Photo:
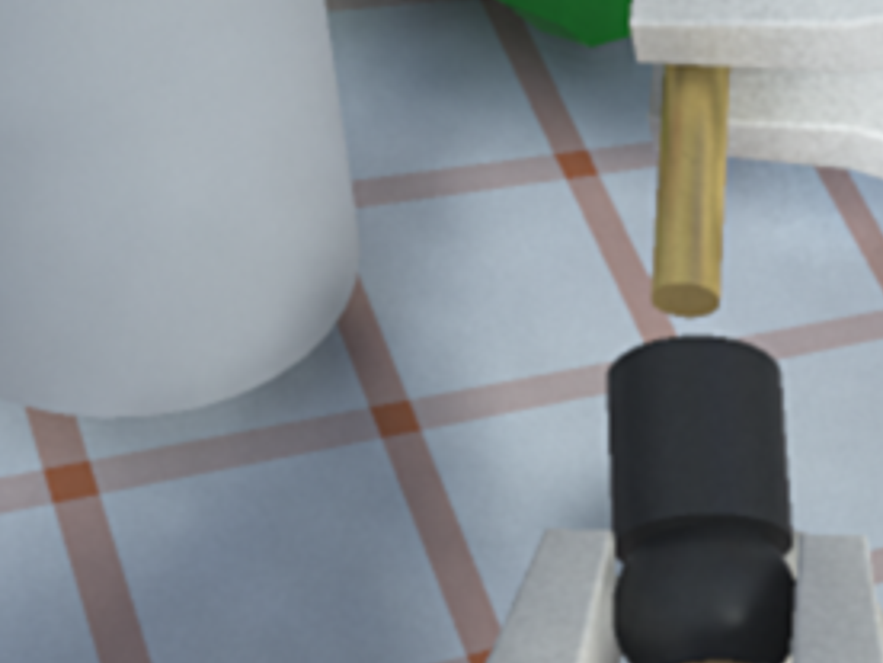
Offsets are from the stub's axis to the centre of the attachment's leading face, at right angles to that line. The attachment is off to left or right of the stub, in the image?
Right
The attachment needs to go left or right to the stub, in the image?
Left
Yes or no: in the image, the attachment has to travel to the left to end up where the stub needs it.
Yes
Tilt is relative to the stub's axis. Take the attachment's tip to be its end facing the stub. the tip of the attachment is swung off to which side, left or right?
left
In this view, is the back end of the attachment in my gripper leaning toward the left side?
No
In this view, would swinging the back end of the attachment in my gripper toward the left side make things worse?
No
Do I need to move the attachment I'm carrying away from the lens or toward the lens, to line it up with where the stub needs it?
I need to move it away from the lens.
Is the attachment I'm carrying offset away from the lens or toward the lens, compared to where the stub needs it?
It's offset toward the lens.
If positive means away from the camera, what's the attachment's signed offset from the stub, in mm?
-12.3 mm
